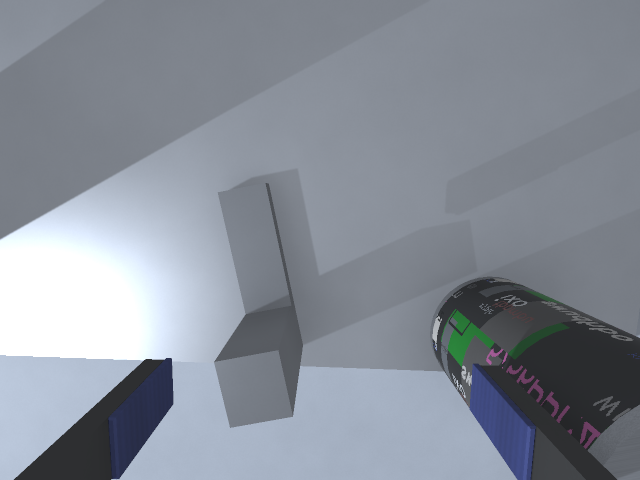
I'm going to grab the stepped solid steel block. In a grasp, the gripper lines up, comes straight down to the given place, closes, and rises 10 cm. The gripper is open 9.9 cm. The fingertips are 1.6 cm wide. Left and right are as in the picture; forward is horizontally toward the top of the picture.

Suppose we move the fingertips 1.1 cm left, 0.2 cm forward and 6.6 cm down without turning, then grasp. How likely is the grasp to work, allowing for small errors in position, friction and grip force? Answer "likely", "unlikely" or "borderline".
likely

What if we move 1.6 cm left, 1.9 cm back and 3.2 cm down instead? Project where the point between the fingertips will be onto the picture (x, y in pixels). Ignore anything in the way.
(283, 385)

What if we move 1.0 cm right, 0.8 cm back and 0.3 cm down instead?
(349, 401)

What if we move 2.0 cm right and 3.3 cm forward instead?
(382, 287)

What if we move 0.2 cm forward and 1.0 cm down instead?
(321, 365)

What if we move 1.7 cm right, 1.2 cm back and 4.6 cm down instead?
(359, 355)

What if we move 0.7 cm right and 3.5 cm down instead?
(339, 341)

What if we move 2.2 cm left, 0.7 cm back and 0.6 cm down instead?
(258, 391)
